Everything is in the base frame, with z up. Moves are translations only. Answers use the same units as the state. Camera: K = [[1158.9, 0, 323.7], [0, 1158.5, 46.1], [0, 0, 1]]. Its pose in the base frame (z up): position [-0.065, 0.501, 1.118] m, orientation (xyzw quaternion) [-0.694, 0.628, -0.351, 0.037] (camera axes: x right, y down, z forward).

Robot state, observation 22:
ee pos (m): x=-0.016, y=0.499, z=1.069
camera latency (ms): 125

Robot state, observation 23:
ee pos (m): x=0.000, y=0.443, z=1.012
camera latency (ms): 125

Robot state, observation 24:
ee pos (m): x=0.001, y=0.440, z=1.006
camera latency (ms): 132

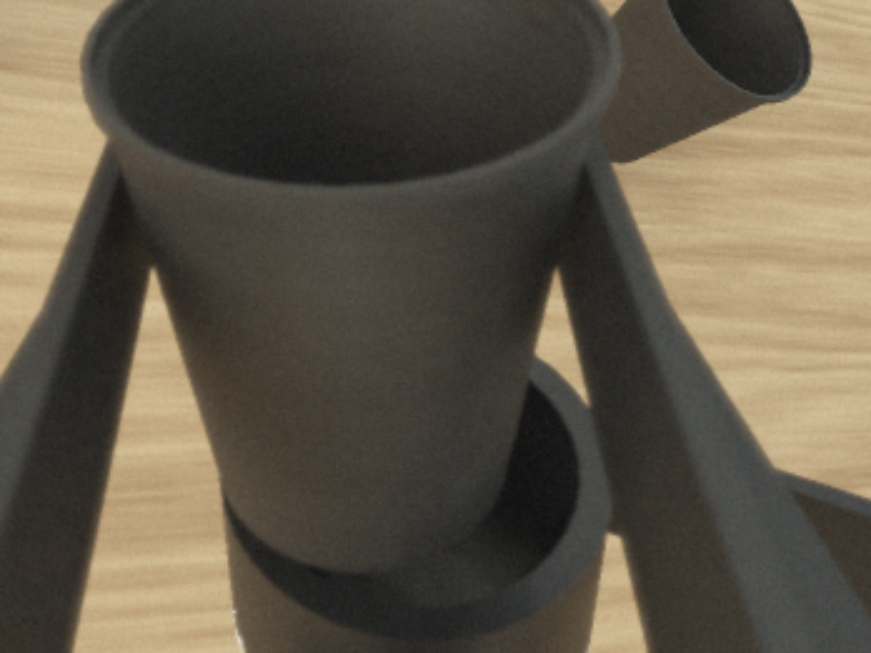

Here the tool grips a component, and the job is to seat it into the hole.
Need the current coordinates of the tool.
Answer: x=0.001, y=0.440, z=1.006

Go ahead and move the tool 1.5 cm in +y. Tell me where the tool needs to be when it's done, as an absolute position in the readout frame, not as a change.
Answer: x=0.001, y=0.455, z=1.006

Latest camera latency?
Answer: 132 ms

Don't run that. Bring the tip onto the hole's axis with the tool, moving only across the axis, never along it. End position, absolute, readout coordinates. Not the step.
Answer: x=0.001, y=0.434, z=1.009

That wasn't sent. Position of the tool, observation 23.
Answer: x=0.000, y=0.443, z=1.012
